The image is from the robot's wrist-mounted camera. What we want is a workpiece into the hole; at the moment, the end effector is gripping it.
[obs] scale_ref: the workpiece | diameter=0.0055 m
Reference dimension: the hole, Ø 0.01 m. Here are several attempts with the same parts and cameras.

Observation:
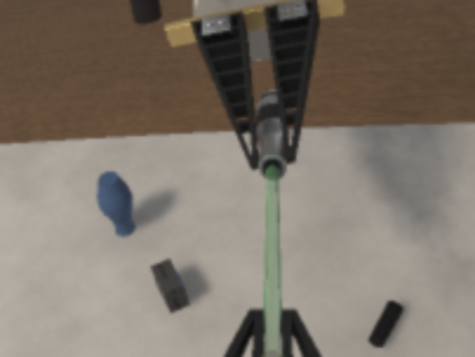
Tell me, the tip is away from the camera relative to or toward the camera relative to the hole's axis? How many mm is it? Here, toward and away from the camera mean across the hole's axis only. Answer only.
0.0 mm
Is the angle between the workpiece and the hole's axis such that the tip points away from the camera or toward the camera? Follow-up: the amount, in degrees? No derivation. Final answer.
0°
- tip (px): [272, 171]
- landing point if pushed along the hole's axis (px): [272, 168]
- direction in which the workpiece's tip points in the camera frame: [0.00, -0.38, 0.92]
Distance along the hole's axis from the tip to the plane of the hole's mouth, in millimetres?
Can't tell exactly from this far: roughly 0 to 8 mm. A closer look would help.

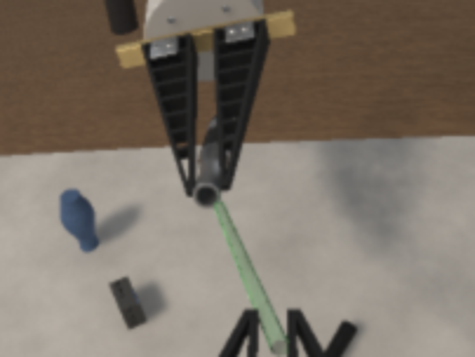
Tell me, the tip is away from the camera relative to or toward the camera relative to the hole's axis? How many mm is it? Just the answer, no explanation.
away, 2.2 mm
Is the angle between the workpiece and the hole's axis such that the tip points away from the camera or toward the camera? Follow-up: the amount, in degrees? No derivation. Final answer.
away, 11°
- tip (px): [219, 206]
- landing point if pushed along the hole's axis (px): [219, 203]
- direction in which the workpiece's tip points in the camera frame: [-0.20, -0.24, 0.95]
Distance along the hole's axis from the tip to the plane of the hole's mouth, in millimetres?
Can't tell exactly from this far: roughly 0 to 7 mm. A closer look would help.

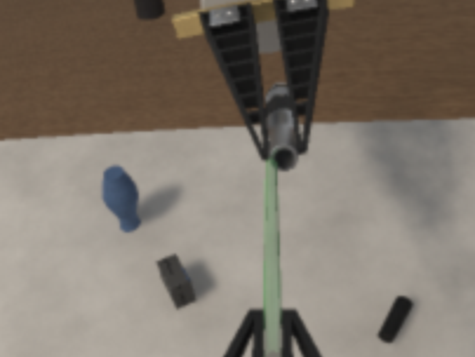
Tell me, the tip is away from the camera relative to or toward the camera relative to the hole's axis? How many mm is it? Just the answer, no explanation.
away, 2.2 mm
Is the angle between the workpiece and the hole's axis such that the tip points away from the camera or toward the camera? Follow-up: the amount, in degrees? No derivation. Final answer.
toward, 2°
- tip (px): [271, 164]
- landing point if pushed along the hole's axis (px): [271, 163]
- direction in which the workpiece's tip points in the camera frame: [0.00, -0.41, 0.91]
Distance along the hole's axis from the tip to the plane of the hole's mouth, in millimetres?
Can't tell exactly from this far: roughly 0 to 5 mm. A closer look would help.

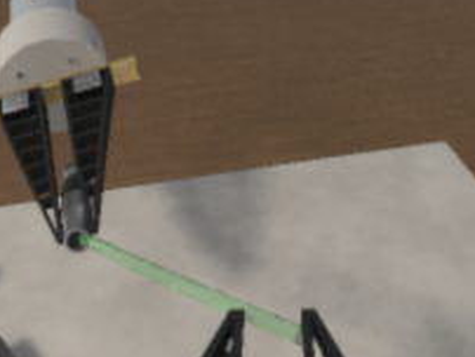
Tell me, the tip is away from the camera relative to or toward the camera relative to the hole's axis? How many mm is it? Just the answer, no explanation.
toward, 11.8 mm
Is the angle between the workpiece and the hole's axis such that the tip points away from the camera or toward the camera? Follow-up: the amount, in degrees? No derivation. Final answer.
away, 10°
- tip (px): [84, 238]
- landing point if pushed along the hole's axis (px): [84, 218]
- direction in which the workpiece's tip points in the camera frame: [-0.68, -0.12, 0.72]
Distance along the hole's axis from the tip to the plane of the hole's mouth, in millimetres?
Can't tell exactly from this far: roughly 0 to 29 mm. A closer look would help.

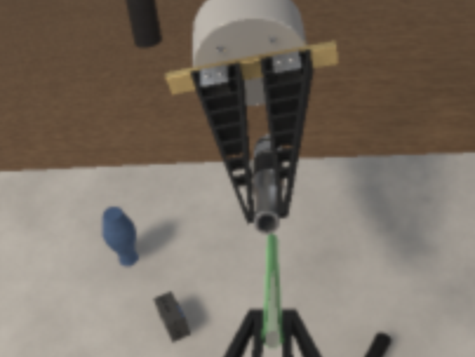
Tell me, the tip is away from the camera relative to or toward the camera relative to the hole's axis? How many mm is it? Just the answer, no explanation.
toward, 0.8 mm
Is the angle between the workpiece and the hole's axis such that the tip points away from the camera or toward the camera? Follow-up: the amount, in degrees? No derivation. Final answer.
away, 17°
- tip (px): [272, 239]
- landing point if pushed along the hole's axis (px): [272, 221]
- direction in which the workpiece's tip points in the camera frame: [0.00, -0.10, 0.99]
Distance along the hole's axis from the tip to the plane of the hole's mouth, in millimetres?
Can't tell exactly from this far: roughly 0 to 23 mm. A closer look would help.

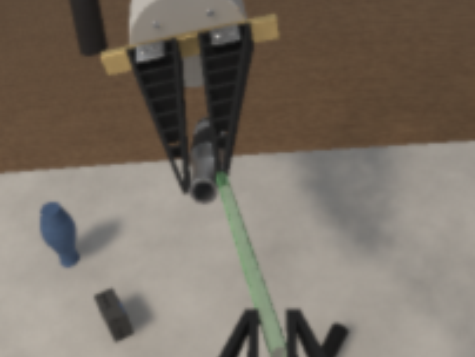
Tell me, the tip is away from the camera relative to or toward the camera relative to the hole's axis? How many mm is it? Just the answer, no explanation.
toward, 8.1 mm
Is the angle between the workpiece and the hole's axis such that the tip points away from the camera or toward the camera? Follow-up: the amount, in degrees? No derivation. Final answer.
toward, 1°
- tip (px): [221, 177]
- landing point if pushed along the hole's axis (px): [221, 176]
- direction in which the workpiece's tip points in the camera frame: [-0.19, -0.36, 0.91]
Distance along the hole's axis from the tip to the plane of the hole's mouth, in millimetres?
Can't tell exactly from this far: roughly 0 to 6 mm. A closer look would help.

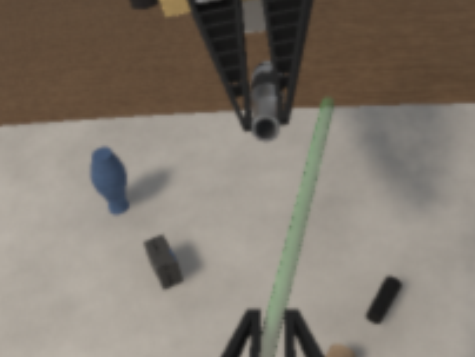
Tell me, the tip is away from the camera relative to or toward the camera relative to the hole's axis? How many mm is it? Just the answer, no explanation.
toward, 12.1 mm
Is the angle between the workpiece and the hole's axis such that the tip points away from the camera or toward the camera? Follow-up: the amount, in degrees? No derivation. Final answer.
toward, 16°
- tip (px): [328, 102]
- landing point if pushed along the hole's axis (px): [325, 95]
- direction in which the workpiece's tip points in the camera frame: [0.20, -0.64, 0.74]
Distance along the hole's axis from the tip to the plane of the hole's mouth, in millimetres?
Can't tell exactly from this far: roughly 0 to 16 mm. A closer look would help.

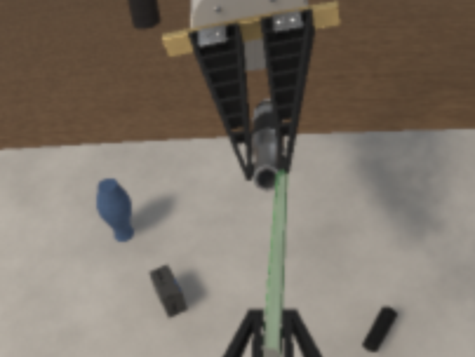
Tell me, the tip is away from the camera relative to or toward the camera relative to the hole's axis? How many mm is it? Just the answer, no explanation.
toward, 5.0 mm
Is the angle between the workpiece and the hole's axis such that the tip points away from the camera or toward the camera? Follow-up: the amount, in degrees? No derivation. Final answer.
away, 1°
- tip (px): [282, 175]
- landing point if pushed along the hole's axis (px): [281, 169]
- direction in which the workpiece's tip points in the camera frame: [0.04, -0.37, 0.93]
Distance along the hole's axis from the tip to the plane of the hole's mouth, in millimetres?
Can't tell exactly from this far: roughly 0 to 13 mm. A closer look would help.
